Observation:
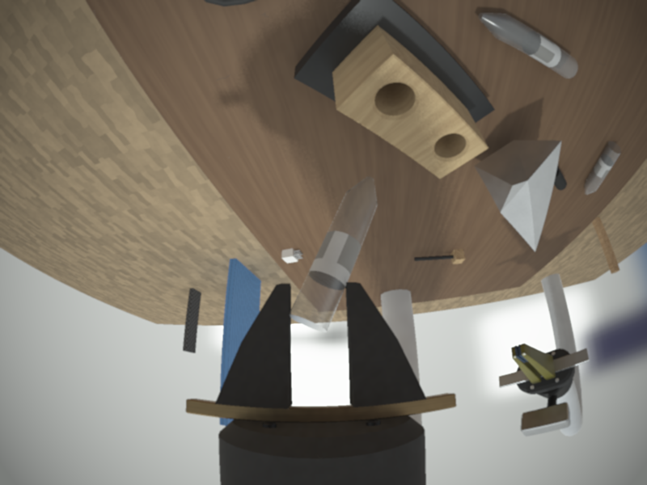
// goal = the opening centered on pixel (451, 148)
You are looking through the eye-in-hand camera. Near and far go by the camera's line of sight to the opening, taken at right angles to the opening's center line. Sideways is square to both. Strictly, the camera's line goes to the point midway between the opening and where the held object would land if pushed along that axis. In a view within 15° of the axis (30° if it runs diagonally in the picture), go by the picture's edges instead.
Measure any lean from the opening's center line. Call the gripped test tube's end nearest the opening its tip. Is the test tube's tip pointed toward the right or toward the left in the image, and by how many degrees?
Toward the right, 22°
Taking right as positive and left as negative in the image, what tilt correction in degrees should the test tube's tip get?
-22°
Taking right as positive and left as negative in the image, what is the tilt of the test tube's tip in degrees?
22°
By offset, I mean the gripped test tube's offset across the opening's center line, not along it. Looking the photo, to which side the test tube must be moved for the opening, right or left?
Right
